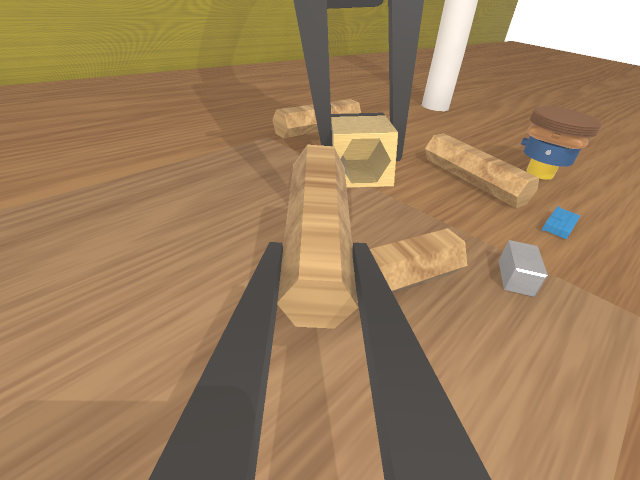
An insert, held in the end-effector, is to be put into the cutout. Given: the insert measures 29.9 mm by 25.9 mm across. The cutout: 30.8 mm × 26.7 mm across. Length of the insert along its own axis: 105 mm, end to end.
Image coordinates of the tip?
(319, 166)
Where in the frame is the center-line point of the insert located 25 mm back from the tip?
(318, 189)
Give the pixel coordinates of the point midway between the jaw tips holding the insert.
(317, 250)
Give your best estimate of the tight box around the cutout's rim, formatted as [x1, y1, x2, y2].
[340, 138, 389, 183]
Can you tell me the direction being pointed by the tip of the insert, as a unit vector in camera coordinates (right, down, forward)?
[0.00, -0.64, 0.77]
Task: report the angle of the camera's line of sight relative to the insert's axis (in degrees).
28°
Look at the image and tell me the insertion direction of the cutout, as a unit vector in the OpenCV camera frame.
[-0.01, -0.50, 0.87]
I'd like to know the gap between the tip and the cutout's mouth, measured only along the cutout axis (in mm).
2.3 mm
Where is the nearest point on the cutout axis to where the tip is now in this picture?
(365, 162)
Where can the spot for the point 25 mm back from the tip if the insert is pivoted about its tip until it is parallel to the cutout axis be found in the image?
(319, 182)
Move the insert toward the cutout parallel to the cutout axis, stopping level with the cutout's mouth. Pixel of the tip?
(319, 164)
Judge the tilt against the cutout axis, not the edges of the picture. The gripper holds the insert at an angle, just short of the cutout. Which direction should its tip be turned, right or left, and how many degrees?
Left, 3 degrees
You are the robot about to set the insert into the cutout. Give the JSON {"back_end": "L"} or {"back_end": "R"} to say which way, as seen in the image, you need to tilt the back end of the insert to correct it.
{"back_end": "R"}
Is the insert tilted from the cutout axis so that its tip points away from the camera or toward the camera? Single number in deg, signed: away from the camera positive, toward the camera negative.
-9
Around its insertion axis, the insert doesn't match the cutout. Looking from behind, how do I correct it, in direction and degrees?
Counter-clockwise by 6°
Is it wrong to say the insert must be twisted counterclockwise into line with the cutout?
No
